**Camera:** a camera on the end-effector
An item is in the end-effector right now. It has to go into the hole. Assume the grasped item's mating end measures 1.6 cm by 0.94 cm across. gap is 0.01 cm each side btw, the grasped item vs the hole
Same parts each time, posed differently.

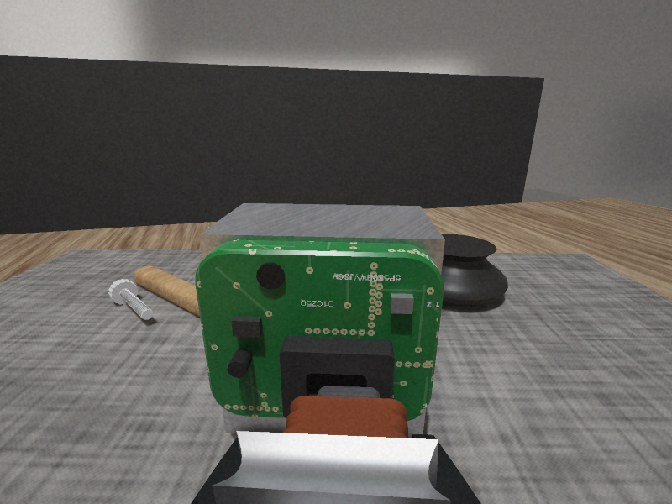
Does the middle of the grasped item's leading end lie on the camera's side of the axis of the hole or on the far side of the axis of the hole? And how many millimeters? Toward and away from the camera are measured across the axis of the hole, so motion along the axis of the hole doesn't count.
Far side, 1.6 mm
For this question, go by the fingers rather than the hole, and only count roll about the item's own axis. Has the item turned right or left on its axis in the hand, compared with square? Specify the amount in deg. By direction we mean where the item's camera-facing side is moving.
Left, 3.3°
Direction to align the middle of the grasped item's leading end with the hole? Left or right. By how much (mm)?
Left, 3.6 mm
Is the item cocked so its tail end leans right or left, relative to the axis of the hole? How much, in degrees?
Left, 2.8°
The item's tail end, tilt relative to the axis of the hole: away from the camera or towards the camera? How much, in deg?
Away, 0.2°
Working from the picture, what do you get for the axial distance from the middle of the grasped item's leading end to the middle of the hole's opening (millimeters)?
2.2 mm

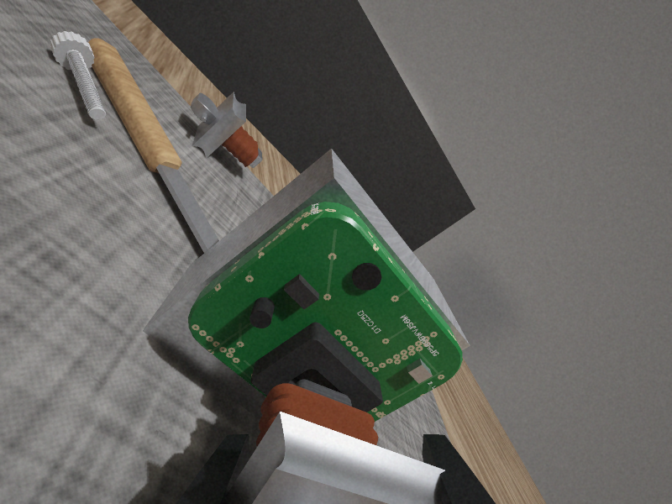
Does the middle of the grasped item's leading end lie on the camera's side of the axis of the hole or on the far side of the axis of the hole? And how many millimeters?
0.0 mm
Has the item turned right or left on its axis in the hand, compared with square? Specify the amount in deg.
Right, 29.7°
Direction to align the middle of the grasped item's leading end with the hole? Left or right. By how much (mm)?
0.0 mm
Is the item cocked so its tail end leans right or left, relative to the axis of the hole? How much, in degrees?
Right, 3.5°
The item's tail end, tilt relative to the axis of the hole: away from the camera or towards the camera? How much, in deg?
Towards, 5.0°
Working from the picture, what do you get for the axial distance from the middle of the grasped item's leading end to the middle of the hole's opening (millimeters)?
2.4 mm

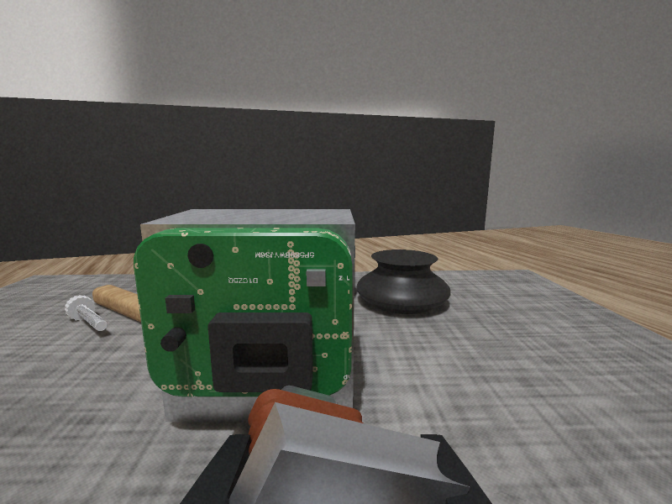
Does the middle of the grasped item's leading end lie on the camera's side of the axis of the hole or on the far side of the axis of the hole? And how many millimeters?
Far side, 2.0 mm
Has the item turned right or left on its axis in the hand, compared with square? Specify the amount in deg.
Right, 25.7°
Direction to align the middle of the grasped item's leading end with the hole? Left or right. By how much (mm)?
Left, 15.0 mm
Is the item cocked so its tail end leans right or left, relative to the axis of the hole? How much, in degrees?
Right, 14.0°
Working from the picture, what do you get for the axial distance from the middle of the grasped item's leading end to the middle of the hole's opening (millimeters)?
13.6 mm
